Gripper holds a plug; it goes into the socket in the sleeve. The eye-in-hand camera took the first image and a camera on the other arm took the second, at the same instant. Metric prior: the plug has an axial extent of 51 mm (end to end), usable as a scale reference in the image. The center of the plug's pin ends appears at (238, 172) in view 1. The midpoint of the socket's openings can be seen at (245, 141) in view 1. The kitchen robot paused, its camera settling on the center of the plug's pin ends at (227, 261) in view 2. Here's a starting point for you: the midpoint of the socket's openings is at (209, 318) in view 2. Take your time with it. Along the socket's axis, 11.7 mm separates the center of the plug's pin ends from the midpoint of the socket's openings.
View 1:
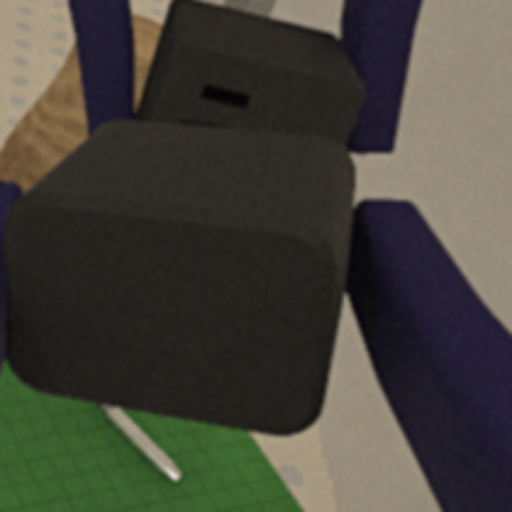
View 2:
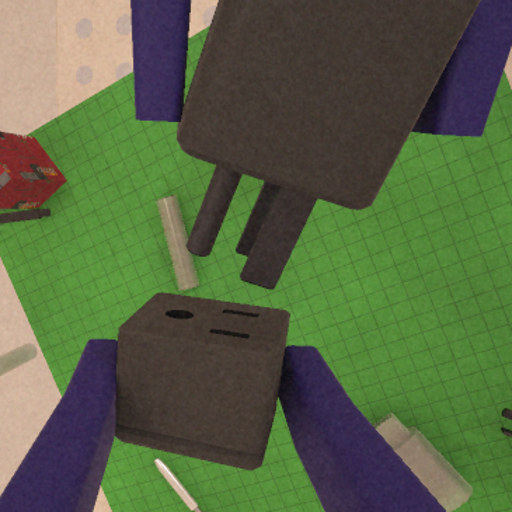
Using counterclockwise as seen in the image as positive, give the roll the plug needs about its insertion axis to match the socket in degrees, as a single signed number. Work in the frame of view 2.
-15
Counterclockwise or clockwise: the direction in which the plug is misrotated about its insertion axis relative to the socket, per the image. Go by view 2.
counterclockwise
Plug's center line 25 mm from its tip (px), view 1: (205, 230)
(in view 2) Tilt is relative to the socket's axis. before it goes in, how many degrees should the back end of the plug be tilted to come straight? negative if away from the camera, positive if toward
-8°
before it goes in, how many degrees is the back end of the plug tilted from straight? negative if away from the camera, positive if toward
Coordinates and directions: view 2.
+8°
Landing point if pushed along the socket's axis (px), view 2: (220, 320)
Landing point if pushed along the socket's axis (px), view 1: (230, 137)
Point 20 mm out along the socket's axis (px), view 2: (219, 215)
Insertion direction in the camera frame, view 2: [-0.04, 0.93, 0.35]
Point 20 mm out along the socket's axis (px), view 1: (260, 204)
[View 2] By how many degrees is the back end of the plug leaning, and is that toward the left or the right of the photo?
16°, toward the right.
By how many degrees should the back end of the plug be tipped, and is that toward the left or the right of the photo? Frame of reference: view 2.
16°, toward the left.
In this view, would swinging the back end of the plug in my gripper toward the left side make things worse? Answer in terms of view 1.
Yes
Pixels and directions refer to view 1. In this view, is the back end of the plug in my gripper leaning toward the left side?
Yes
